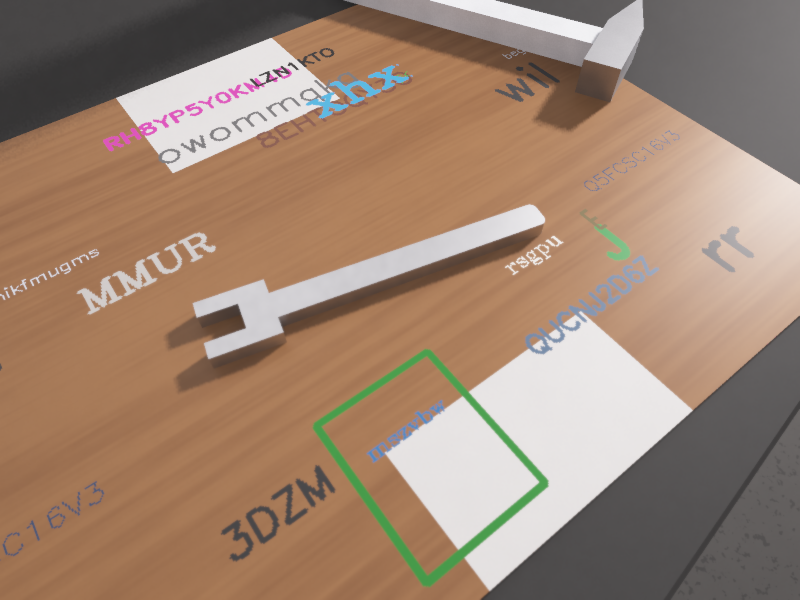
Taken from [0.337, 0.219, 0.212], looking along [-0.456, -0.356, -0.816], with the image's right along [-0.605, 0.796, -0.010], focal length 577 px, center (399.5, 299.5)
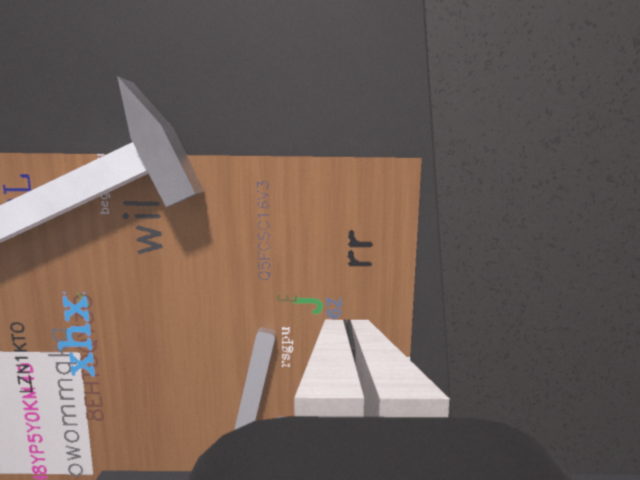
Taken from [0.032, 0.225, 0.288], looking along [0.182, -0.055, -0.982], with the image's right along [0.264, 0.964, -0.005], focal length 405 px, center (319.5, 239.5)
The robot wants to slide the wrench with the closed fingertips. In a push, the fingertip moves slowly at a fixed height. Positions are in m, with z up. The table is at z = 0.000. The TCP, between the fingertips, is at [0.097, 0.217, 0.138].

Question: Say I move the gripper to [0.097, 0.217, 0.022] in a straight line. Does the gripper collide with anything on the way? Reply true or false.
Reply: false
